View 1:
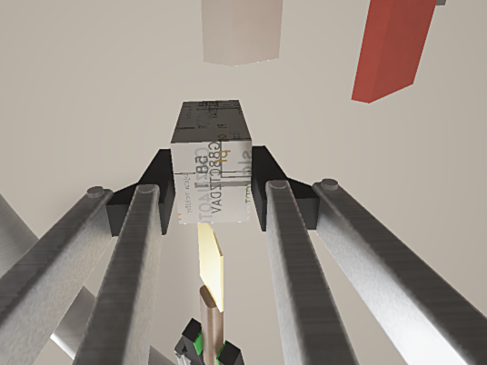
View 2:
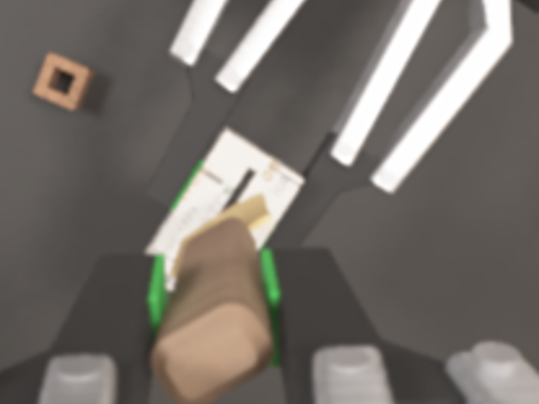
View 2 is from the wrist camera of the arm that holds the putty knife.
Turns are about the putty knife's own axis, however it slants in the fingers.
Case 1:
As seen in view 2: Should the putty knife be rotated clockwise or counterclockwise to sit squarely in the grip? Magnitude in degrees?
Clockwise, 29 degrees
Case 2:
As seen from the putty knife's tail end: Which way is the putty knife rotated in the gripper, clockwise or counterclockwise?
Counterclockwise
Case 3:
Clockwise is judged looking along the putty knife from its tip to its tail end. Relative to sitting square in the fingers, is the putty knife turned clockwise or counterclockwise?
Clockwise
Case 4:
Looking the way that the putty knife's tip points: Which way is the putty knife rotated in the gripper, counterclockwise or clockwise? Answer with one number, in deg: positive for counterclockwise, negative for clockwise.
29
